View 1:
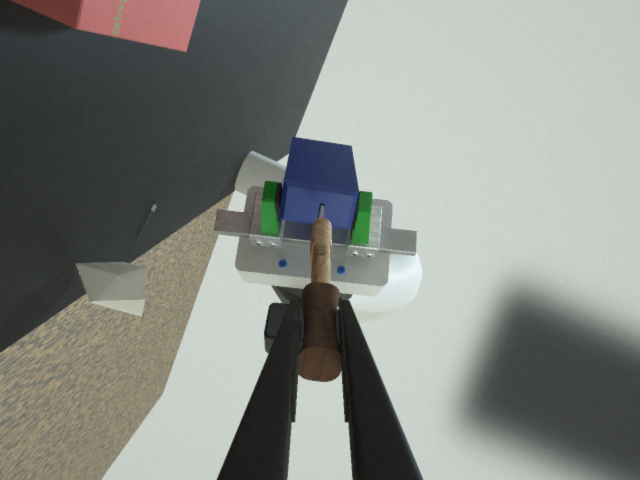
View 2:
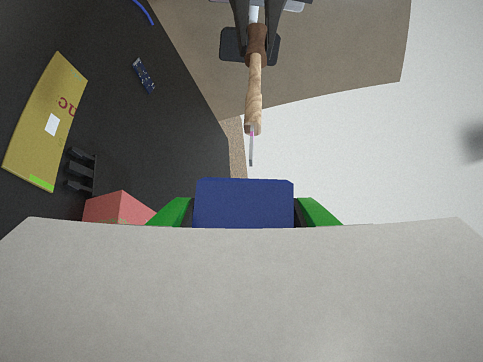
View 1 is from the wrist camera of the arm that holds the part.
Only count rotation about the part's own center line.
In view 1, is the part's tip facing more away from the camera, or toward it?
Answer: away
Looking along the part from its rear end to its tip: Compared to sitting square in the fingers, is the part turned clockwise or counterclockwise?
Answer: clockwise
